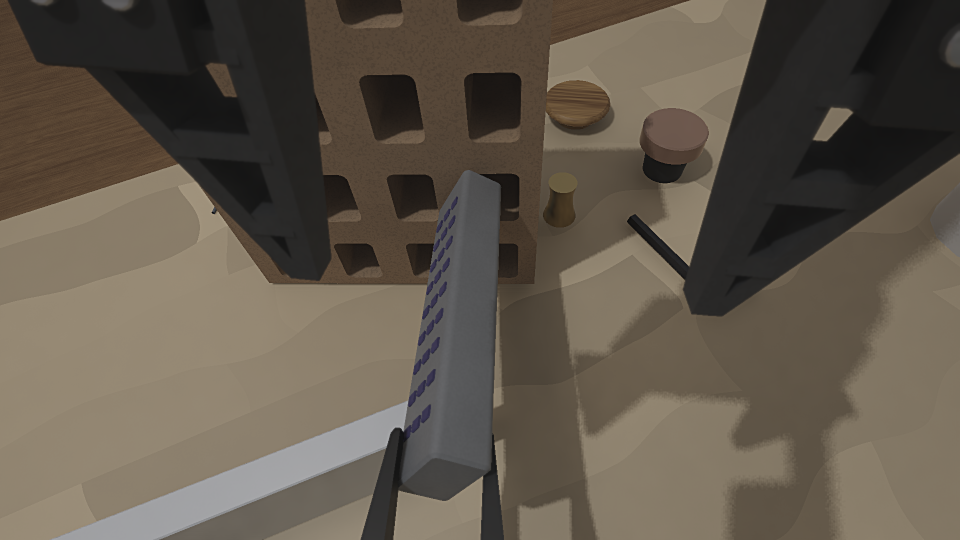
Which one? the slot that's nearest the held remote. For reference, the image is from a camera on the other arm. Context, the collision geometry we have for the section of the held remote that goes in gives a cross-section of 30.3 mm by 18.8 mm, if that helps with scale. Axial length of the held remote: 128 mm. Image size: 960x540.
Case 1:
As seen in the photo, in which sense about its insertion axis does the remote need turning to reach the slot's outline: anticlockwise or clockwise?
anticlockwise

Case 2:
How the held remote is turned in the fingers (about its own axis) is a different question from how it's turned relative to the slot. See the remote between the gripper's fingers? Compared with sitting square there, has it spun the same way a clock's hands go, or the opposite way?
It has spun the same way as a clock's hands, by 30°.

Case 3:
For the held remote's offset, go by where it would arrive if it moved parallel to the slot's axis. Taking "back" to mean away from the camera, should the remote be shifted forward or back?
back

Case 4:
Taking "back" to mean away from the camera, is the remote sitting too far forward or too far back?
too far forward

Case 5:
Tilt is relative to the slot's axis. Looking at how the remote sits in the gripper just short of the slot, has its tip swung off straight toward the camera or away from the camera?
Its tip has swung 9° away from the camera.

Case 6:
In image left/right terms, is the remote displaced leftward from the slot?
Yes

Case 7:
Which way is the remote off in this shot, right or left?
It's off to the left.

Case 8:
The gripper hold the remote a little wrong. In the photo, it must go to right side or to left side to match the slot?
Right side
